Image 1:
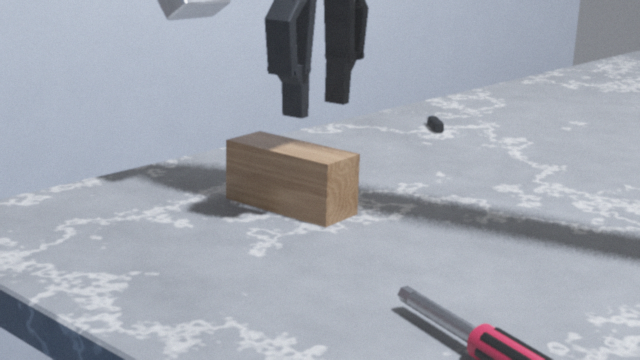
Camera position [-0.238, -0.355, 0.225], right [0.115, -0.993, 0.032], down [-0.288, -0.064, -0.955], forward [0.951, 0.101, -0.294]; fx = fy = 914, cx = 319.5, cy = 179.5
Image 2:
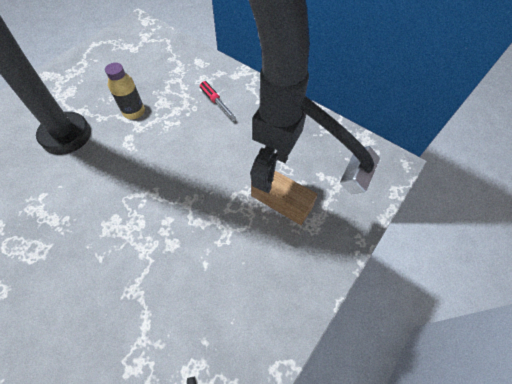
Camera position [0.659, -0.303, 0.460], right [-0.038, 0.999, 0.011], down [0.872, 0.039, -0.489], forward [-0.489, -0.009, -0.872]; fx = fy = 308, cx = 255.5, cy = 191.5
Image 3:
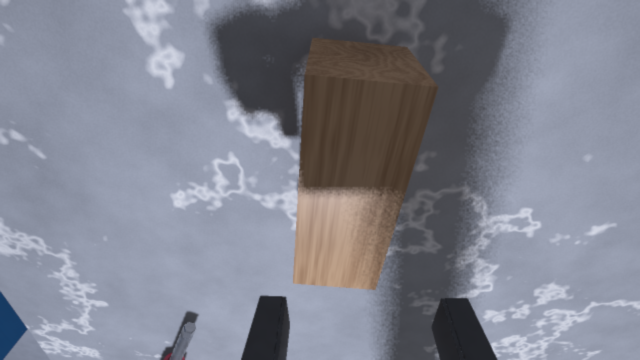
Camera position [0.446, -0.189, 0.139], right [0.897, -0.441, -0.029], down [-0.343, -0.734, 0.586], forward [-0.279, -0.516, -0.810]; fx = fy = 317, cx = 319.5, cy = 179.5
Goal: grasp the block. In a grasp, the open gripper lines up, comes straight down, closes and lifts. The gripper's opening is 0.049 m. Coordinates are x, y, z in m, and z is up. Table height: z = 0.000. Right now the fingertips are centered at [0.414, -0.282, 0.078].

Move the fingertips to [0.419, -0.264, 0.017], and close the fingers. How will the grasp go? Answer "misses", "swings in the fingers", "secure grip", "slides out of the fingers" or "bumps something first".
secure grip

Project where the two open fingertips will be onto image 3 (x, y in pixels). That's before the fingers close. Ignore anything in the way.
[293, 165] and [400, 164]
